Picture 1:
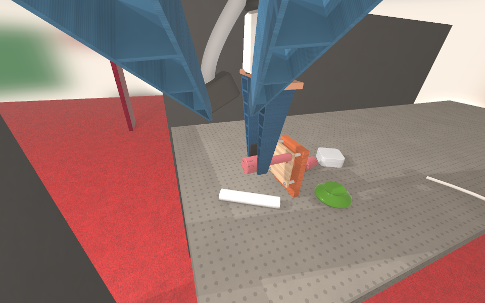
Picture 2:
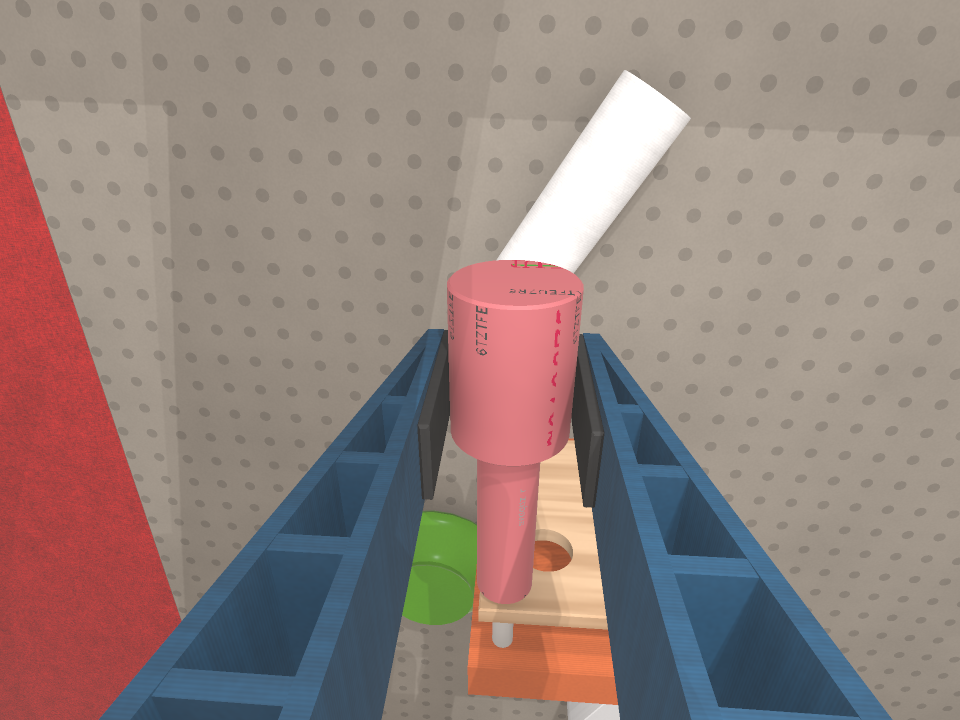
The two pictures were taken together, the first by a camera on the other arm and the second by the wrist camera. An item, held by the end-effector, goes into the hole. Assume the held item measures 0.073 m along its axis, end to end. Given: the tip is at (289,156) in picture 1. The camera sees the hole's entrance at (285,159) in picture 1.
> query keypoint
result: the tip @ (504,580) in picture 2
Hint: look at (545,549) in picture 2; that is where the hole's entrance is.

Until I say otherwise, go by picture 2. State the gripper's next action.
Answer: Move the item 0.93 cm to the right and 1.23 cm away from the viewer. Then push it straight in.
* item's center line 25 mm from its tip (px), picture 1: (274,159)
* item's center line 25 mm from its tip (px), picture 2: (507,497)
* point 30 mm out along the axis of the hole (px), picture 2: (553,453)
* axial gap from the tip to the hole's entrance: 0.21 cm
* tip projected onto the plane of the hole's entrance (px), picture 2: (504,586)
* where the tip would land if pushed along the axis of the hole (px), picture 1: (290,156)
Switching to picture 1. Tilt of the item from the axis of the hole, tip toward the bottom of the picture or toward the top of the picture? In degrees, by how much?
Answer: 0 degrees
